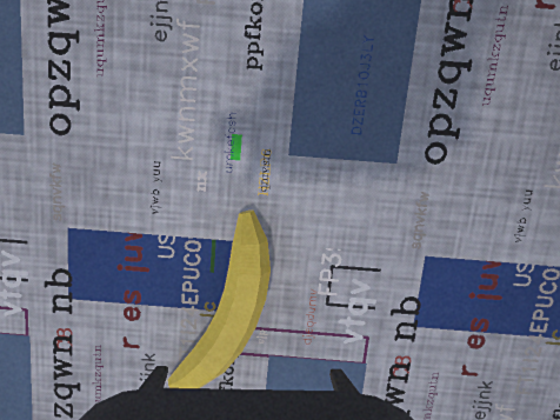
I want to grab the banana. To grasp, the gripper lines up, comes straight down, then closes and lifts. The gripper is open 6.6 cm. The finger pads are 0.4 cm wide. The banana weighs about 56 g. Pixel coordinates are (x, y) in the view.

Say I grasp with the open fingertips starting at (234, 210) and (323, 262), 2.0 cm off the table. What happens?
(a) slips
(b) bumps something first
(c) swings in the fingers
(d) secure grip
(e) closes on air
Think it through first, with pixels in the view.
Way in: clear.
Between the pads: nothing. They close 0.7 cm short of it.
Answer: e
